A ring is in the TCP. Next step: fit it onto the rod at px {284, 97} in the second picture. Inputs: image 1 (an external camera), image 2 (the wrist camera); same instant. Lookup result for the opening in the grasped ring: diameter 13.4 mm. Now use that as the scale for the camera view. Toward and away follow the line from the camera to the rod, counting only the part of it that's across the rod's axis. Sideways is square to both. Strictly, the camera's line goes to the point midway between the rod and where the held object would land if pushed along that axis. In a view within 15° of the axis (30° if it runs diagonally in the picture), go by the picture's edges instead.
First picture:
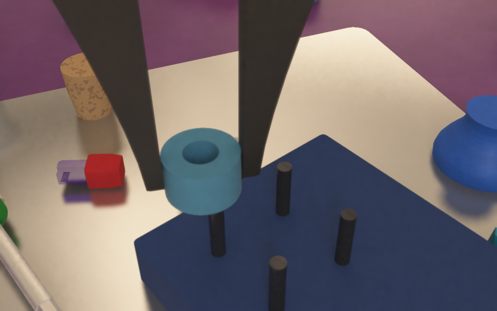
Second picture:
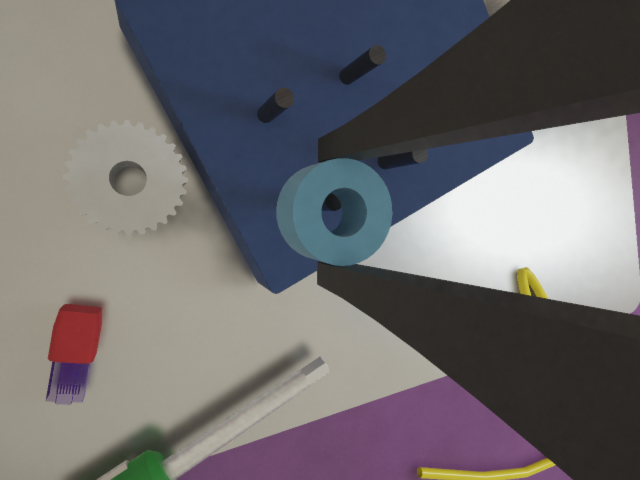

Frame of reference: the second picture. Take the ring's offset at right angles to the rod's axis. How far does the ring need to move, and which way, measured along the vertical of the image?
36.5 mm toward the top
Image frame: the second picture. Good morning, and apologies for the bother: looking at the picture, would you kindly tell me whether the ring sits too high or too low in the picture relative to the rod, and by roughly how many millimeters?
Too low, by 36.5 mm
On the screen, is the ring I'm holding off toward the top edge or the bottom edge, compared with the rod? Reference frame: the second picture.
bottom
